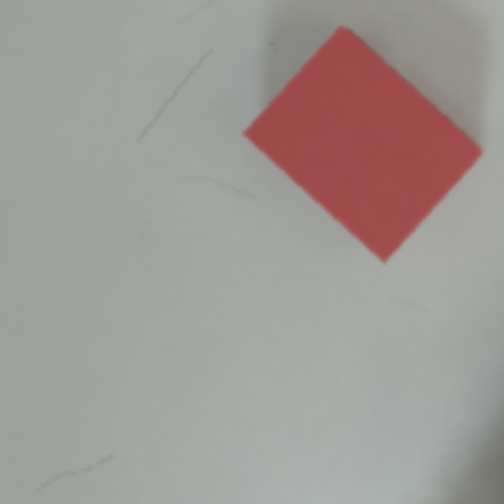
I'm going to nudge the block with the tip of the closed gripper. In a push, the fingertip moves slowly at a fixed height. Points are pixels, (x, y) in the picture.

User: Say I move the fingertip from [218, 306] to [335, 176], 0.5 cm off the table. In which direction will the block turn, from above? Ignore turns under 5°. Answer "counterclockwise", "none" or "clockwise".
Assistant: none
